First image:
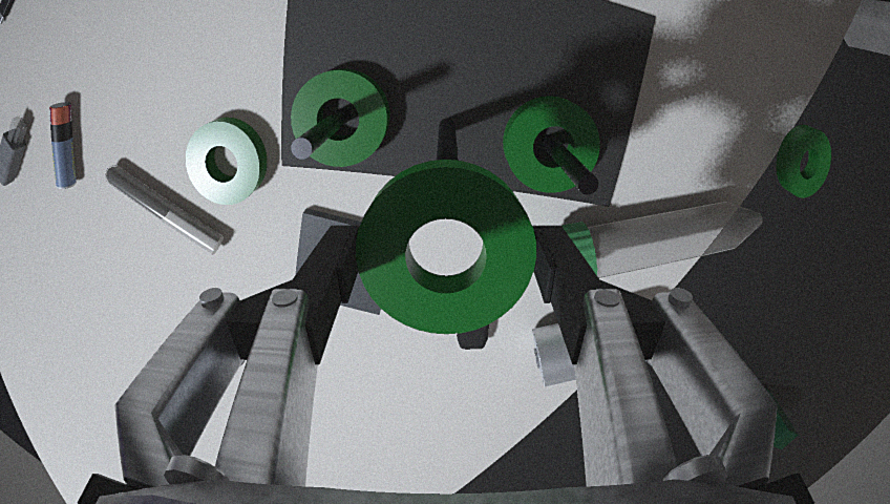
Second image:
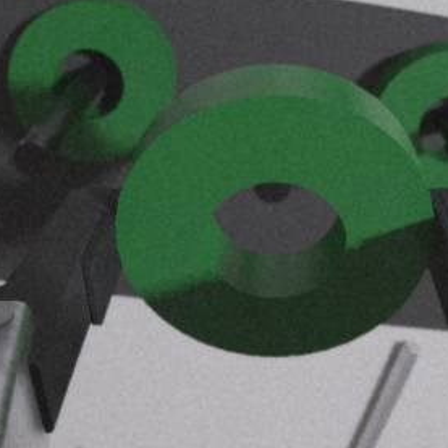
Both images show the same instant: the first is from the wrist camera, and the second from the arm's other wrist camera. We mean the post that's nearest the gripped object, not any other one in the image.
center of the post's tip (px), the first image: (447, 163)
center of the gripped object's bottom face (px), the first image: (446, 242)
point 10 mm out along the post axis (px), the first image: (447, 173)
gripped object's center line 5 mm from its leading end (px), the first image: (446, 249)
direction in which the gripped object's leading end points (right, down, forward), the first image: [0.00, -0.40, 0.92]
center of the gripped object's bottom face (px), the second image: (274, 201)
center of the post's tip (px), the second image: (272, 186)
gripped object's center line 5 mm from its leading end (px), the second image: (274, 221)
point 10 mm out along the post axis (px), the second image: (272, 211)
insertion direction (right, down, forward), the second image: [0.00, -0.50, 0.87]
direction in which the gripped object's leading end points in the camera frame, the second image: [0.00, -0.59, 0.81]
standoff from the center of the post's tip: 29.7 mm
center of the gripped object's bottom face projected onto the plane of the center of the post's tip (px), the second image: (274, 127)
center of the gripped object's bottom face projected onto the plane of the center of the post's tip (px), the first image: (446, 198)
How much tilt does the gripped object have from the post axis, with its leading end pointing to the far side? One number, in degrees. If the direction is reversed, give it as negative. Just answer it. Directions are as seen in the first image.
6
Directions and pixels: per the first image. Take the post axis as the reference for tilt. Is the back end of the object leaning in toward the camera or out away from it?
toward
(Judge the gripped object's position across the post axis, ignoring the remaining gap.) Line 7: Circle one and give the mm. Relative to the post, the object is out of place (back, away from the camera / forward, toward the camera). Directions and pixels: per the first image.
Back, away from the camera, 11.5 mm
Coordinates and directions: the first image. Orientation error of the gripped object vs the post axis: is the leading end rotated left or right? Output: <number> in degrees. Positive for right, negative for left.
0
